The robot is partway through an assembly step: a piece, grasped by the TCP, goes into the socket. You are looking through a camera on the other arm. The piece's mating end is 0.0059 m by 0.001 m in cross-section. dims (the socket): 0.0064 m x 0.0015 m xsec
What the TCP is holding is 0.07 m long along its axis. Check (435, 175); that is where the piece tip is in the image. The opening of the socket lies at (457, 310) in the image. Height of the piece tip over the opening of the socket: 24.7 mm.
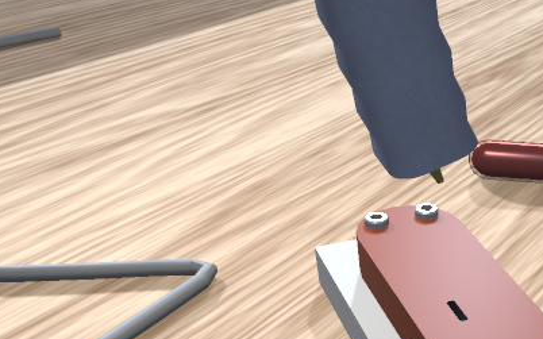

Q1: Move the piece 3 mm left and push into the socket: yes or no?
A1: No. That move goes the wrong way. Swing the piece's rear end 15.5 degrees right and 6.2 degrees away from the camera, pivoting on its tip. Shift the piece 3 mm right. Then slide it straight in.

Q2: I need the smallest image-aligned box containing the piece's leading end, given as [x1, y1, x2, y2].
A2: [426, 167, 444, 184]

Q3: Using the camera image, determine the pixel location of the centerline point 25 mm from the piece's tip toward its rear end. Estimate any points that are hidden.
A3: (377, 11)

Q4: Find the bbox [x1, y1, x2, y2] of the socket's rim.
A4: [446, 300, 467, 321]

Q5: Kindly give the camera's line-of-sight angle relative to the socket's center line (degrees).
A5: 55.7 degrees

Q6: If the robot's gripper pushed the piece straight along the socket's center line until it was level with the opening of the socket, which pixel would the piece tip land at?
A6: (439, 310)
